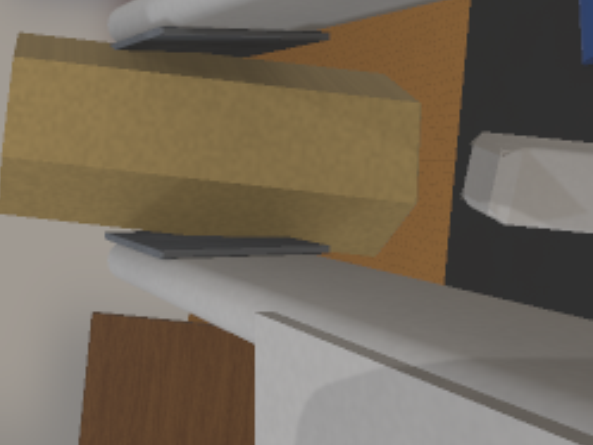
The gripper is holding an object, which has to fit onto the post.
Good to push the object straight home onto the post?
No. Turn the object 10 degrees anticlockwise, as seen from its back end. Then guide it straight on.
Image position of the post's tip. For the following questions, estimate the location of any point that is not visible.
(480, 175)
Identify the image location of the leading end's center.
(382, 164)
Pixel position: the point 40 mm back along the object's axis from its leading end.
(52, 126)
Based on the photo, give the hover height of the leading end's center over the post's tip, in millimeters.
12 mm
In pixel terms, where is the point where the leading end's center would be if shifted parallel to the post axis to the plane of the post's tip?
(480, 174)
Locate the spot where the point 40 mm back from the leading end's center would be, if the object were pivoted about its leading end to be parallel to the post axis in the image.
(52, 130)
